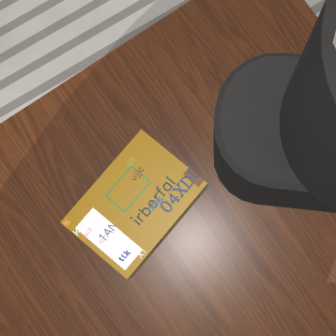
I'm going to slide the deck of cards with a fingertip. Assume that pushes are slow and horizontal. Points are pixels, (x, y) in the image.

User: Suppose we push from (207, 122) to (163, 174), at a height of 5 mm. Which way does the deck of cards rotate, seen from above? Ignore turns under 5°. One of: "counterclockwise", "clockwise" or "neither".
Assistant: neither
